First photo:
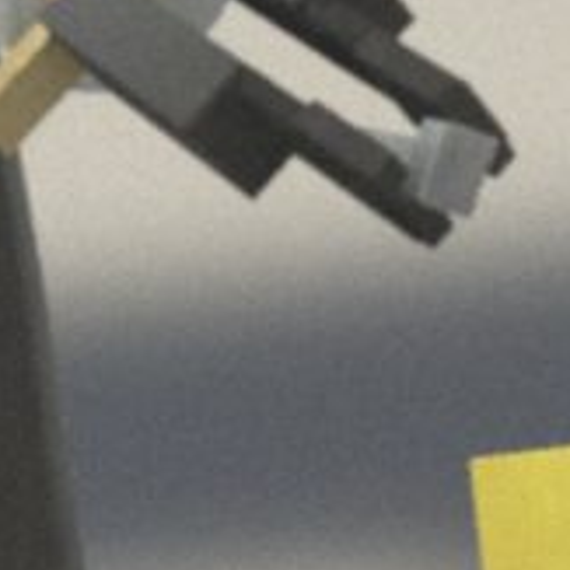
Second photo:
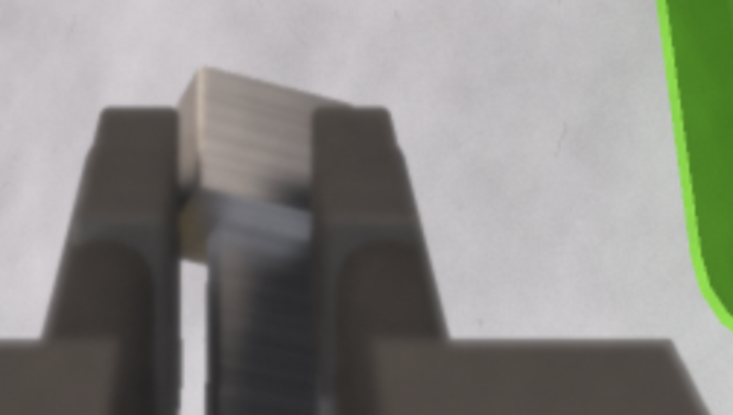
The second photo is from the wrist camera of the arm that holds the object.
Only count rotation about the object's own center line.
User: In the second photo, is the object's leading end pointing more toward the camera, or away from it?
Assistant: Away
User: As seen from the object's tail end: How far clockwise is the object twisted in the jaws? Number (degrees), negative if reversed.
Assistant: 22
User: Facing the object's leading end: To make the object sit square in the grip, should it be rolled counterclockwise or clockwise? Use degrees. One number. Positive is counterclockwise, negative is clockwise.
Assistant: -22
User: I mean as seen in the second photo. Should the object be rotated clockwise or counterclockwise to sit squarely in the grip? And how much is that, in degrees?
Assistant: 22° counterclockwise
